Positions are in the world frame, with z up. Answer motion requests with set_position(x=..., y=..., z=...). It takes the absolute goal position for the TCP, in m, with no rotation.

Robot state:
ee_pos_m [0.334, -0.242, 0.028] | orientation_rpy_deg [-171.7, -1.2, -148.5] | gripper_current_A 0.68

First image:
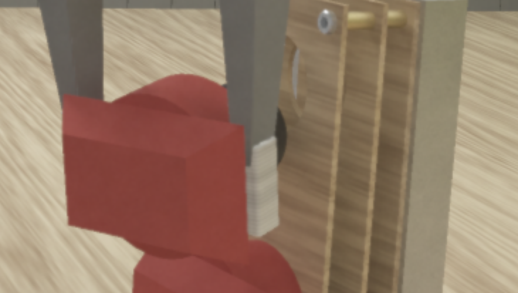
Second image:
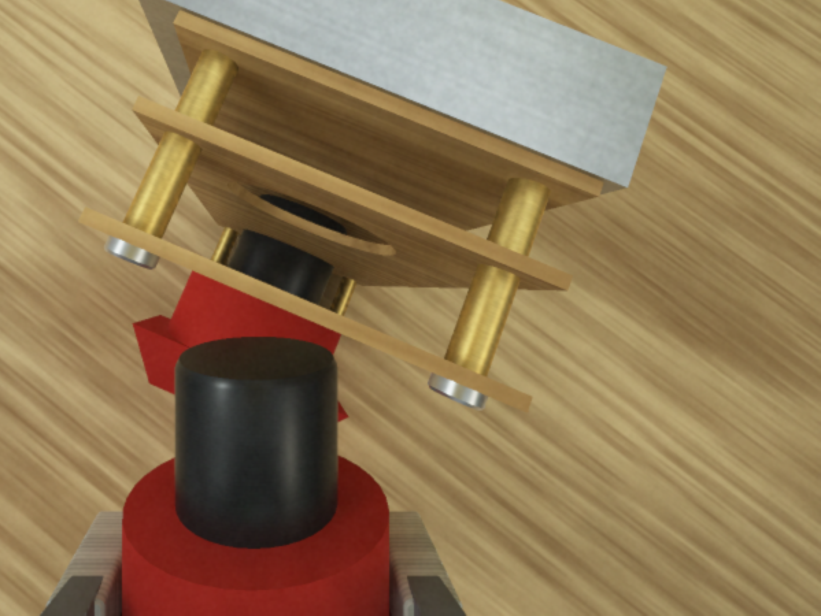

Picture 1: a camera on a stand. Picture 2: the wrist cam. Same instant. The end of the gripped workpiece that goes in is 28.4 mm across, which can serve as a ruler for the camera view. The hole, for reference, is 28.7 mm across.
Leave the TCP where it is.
set_position(x=0.334, y=-0.242, z=0.028)

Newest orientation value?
[-171.7, -1.2, -148.5]
